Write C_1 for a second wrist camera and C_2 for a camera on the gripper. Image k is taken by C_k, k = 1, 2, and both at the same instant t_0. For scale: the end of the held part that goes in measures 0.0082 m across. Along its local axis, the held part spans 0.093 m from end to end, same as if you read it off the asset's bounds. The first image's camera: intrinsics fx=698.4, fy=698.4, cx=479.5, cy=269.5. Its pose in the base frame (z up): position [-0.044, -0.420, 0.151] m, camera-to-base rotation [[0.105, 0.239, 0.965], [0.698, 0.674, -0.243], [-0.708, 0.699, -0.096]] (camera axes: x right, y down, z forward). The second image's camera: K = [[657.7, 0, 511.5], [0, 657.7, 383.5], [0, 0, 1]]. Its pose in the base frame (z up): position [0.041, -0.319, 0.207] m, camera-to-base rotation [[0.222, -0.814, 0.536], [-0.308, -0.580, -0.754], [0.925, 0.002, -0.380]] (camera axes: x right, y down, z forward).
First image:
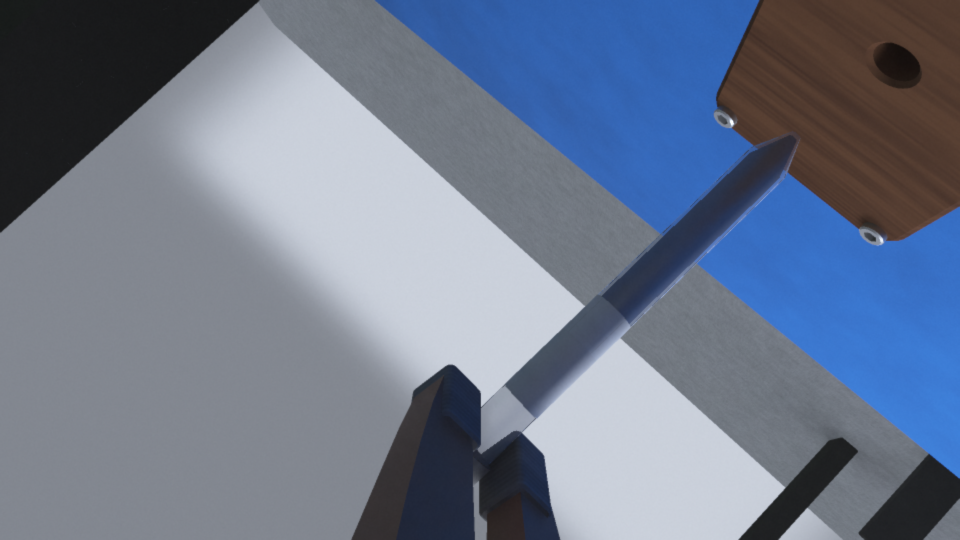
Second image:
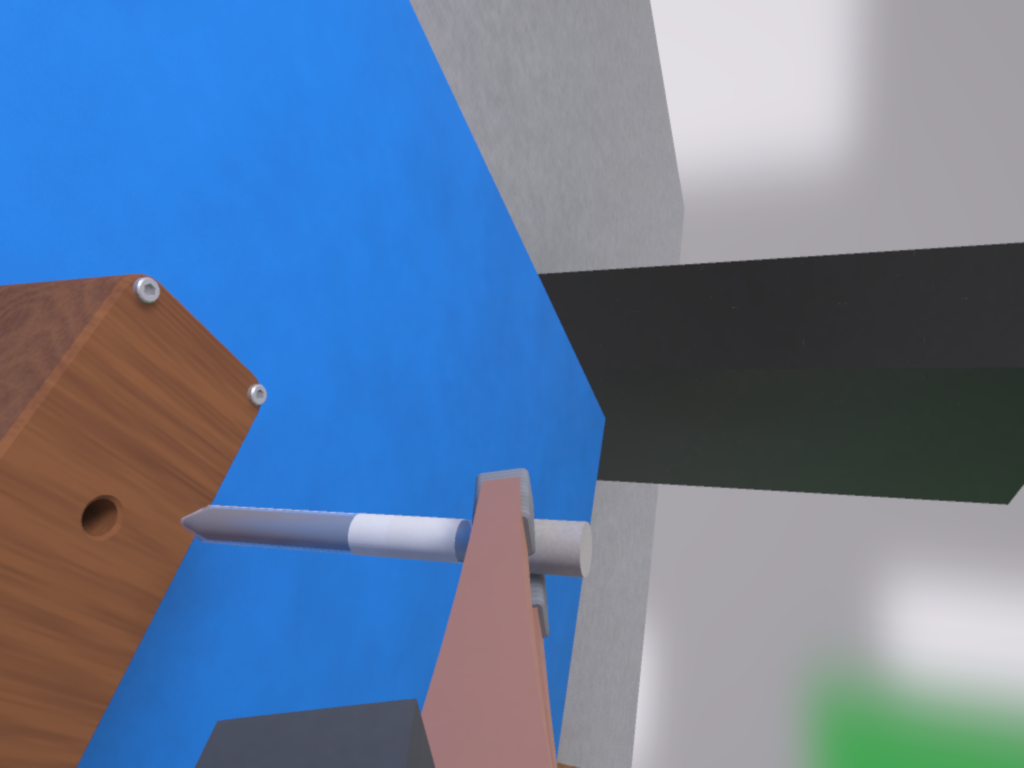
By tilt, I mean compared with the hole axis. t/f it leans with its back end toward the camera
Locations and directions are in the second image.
false
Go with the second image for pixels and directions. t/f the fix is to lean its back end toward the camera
true
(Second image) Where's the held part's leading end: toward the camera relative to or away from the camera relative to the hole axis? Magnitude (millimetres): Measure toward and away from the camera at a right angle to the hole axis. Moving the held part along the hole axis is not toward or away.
away, 4 mm
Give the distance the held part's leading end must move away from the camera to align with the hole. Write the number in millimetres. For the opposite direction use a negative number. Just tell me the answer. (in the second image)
-4
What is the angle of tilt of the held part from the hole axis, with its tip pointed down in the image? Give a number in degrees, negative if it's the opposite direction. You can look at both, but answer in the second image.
2
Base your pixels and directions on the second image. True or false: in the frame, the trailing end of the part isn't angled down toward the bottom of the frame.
True
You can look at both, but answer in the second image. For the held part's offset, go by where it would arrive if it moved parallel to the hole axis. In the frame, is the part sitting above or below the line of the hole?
Above
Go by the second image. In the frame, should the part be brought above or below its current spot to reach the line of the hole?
Below
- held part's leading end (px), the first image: (795, 135)
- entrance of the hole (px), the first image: (892, 65)
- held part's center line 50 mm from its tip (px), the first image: (598, 325)
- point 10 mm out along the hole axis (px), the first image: (856, 103)
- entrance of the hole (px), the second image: (102, 517)
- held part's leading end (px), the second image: (183, 522)
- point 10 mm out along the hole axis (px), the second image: (133, 521)
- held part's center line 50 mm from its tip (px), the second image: (375, 535)
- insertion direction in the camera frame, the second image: [-0.92, 0.00, 0.38]
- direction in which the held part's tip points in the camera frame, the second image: [-0.94, 0.02, 0.33]
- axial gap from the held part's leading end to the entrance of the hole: 20 mm
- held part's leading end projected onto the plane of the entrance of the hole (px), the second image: (120, 515)
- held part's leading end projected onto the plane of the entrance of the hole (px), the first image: (869, 60)
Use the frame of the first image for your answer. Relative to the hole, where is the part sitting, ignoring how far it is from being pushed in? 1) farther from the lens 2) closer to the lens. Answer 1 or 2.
1
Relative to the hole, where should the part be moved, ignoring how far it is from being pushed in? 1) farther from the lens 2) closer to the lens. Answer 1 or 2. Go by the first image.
2
